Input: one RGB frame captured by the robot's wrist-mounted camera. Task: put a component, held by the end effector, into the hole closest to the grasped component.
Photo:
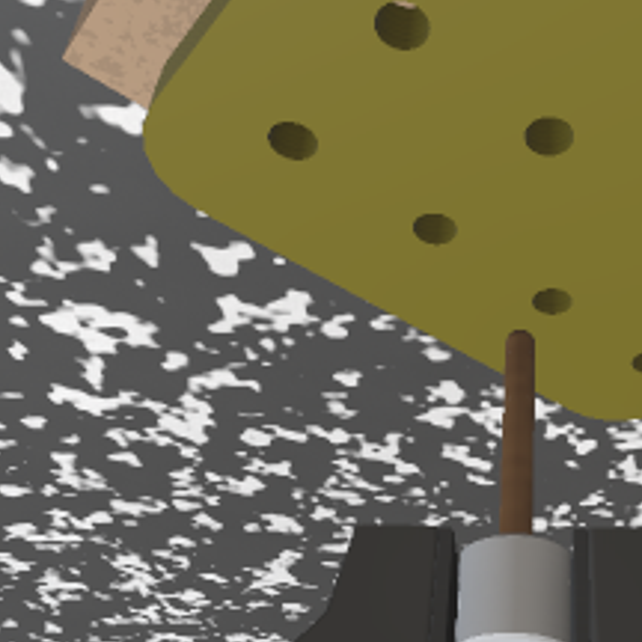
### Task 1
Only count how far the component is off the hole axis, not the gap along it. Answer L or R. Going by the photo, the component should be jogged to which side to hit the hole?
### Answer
R
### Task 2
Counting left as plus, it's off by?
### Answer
4.6 mm
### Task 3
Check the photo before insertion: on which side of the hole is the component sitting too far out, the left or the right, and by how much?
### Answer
The left, 4.6 mm
